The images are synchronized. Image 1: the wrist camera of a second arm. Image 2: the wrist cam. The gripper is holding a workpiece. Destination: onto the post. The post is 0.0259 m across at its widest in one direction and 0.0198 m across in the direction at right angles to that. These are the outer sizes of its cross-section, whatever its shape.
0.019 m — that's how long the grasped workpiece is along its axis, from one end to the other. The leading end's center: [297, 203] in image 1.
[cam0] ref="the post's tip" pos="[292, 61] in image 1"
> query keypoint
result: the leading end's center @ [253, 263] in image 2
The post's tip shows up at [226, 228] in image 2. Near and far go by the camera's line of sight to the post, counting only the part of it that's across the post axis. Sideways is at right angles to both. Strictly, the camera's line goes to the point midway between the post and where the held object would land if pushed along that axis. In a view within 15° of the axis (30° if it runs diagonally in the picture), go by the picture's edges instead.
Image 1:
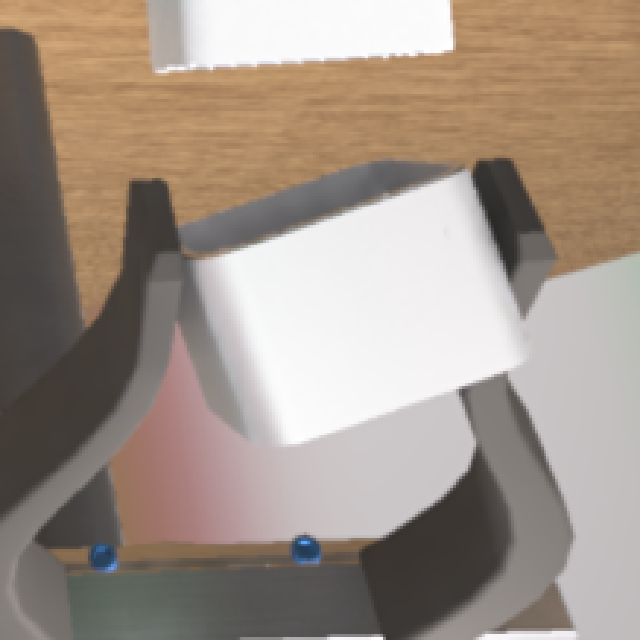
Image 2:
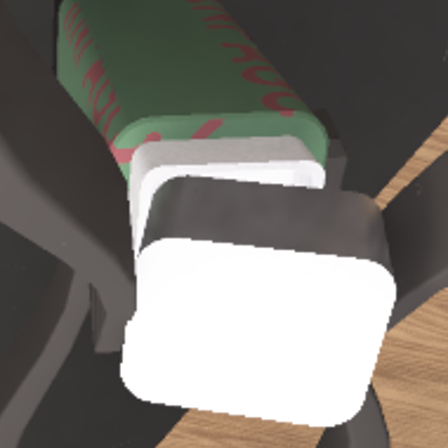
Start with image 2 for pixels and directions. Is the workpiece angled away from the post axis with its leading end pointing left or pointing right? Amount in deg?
13° right
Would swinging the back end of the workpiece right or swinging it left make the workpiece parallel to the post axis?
right
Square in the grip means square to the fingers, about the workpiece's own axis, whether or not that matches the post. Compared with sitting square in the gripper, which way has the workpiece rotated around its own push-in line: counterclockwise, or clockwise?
It has rotated clockwise, by 5 degrees.
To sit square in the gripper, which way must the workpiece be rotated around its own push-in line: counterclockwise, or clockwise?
It must be rotated counterclockwise, by 5 degrees.
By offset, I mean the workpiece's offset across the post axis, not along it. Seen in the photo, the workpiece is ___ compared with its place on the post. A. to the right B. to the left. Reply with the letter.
A
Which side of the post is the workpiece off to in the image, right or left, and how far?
Right, 1.1 mm
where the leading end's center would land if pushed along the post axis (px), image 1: [286, 61]
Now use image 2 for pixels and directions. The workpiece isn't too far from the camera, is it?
No, it isn't.
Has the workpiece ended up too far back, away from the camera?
No
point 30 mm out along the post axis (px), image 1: [315, 355]
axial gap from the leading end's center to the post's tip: 0.0148 m
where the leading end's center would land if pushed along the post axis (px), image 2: [228, 216]
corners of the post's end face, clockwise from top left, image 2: [142, 166], [328, 159], [303, 285], [132, 291]
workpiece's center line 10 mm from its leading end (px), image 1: [329, 295]
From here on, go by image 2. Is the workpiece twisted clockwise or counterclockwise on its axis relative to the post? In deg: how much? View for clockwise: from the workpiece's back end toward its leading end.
2° clockwise
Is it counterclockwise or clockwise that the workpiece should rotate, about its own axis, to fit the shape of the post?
counterclockwise
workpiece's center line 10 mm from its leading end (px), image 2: [251, 299]
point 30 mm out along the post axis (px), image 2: [281, 336]
